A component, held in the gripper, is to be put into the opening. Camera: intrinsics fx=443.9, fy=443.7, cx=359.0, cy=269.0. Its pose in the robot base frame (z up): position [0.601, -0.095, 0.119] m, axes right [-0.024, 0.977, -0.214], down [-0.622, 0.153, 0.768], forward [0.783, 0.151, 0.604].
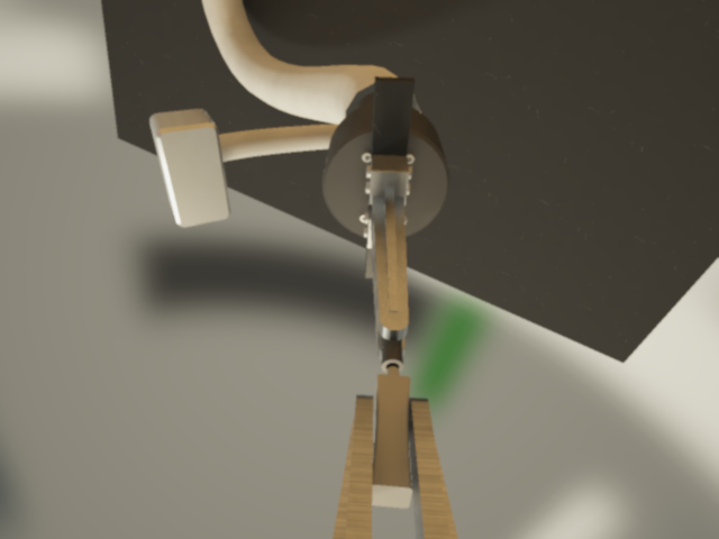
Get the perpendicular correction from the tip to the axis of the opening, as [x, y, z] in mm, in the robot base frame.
[0.0, 0.4, 1.7]
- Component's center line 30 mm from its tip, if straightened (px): (397, 469)

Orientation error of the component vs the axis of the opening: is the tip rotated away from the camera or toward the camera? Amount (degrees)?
Away, 1°
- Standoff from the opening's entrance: 2.8 mm
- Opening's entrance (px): (392, 367)
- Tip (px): (393, 370)
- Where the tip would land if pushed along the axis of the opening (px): (392, 363)

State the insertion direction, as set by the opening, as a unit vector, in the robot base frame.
[1.00, 0.05, -0.01]

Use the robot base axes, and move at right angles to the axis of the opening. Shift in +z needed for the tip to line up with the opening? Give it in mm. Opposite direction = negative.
+1.7

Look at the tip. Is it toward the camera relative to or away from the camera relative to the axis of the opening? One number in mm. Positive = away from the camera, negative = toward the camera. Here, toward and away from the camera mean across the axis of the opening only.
-1.8

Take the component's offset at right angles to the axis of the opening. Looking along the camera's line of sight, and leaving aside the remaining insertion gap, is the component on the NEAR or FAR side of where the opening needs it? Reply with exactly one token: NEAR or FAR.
NEAR
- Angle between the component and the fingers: 9°

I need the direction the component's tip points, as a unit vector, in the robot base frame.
[0.99, 0.11, 0.00]
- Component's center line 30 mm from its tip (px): (390, 467)
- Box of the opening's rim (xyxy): [385, 362, 399, 371]
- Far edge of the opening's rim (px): (392, 371)
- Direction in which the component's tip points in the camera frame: [0.08, -0.60, 0.80]
